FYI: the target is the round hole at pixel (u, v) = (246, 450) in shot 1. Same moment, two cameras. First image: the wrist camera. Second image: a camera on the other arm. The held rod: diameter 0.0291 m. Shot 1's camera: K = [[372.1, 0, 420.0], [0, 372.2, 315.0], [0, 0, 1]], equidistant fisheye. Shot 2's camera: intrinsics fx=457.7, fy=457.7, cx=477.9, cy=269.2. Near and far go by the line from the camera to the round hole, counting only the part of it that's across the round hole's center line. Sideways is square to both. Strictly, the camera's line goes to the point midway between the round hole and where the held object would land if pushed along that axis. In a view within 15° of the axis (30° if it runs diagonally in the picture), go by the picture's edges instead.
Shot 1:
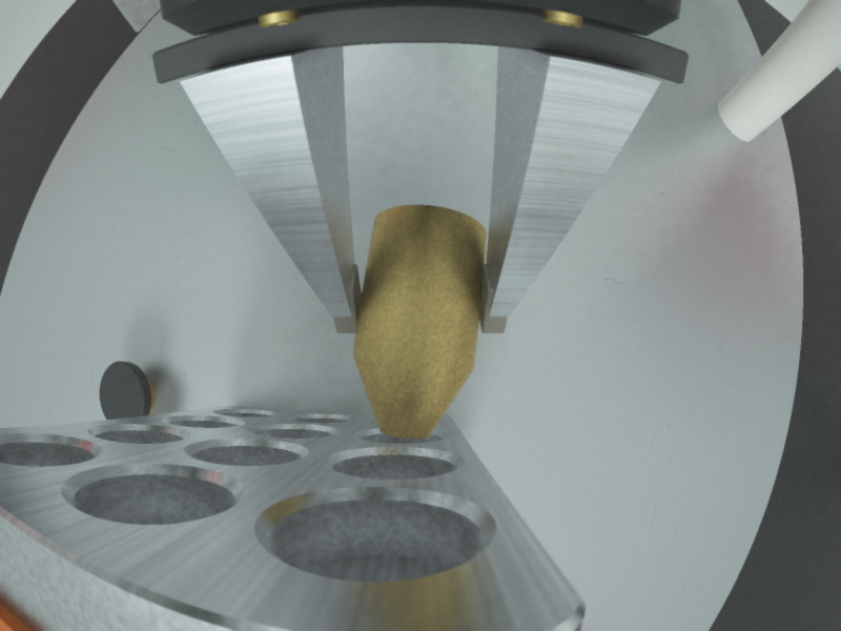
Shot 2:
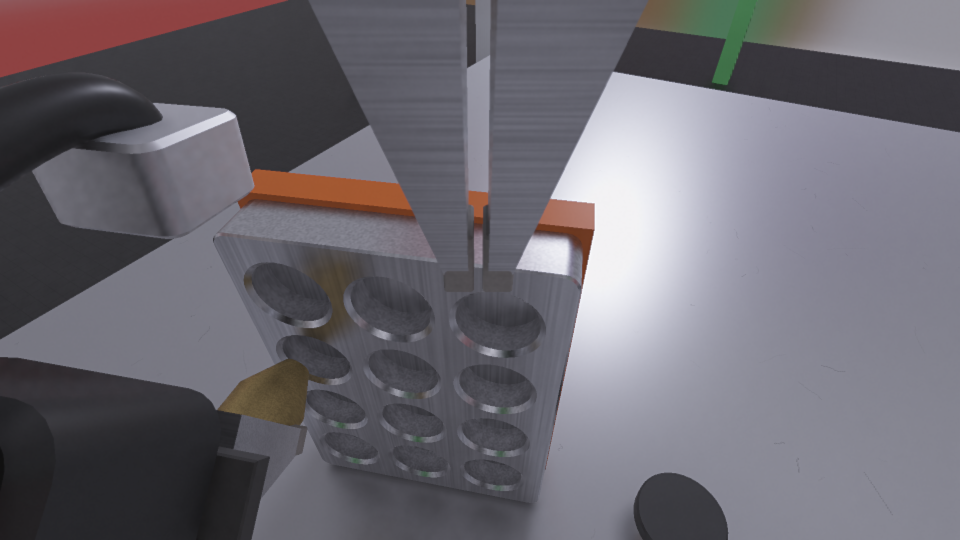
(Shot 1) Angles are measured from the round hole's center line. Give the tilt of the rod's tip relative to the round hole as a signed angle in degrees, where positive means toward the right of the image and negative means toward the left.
-7°

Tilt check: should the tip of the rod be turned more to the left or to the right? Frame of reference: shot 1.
right

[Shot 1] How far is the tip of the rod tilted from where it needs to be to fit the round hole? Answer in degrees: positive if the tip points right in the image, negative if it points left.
-7°

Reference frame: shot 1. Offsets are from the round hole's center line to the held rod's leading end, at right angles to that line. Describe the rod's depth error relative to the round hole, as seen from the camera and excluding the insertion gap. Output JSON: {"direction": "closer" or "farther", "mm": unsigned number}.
{"direction": "closer", "mm": 16.9}

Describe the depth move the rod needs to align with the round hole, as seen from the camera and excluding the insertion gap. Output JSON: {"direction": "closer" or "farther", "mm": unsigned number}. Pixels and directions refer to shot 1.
{"direction": "farther", "mm": 16.9}

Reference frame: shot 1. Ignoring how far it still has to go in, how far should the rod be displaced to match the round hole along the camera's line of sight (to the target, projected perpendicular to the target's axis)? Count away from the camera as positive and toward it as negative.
+16.9 mm

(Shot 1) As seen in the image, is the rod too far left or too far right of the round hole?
Too far right
